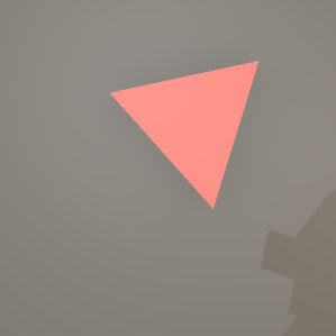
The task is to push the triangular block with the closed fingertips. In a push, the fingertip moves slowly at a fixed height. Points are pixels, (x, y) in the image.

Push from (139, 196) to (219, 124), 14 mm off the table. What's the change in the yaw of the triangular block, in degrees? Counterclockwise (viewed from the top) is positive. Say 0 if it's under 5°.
45
